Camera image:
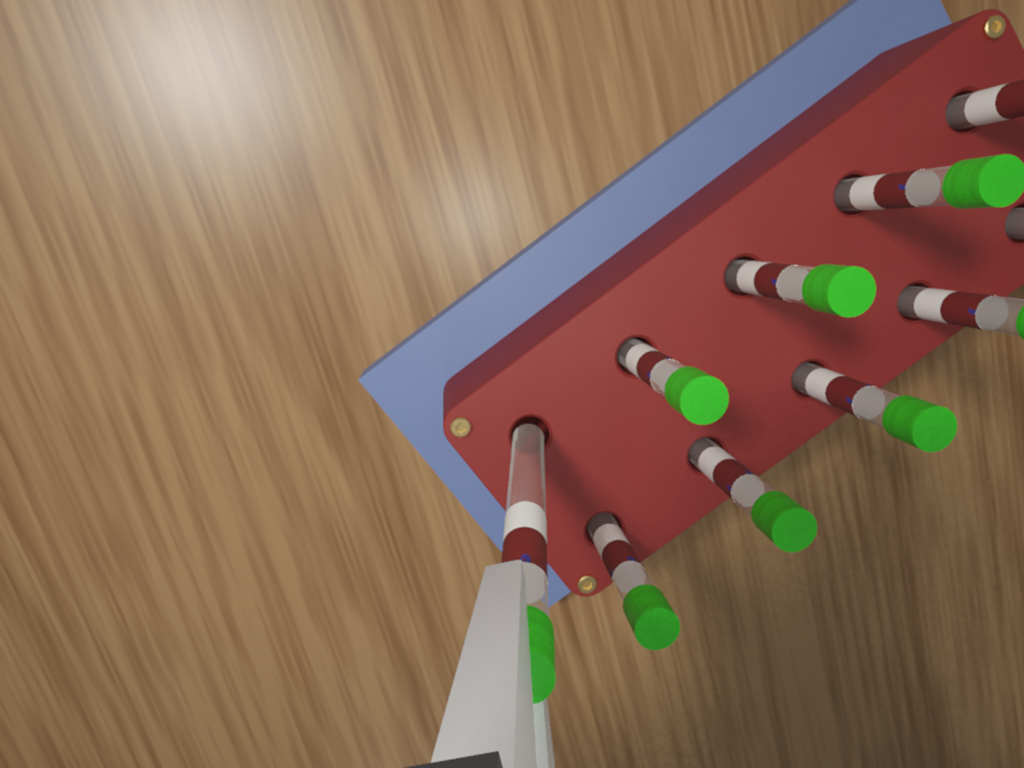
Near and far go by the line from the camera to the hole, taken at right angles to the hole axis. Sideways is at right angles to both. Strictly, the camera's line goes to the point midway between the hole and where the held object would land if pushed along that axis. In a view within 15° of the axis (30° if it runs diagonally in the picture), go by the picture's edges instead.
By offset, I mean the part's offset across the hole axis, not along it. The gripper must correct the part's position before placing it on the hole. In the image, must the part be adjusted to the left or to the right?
To the right
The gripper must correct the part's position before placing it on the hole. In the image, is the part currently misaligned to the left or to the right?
To the left
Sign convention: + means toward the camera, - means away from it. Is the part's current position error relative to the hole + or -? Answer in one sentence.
The error is +.
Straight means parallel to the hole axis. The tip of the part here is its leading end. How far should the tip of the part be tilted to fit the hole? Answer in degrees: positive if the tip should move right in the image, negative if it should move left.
-9°
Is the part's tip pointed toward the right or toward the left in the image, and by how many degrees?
Toward the right, 9°
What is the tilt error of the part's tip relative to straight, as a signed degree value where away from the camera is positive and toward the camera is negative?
-2°
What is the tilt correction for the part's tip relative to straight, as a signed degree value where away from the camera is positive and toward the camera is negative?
+2°
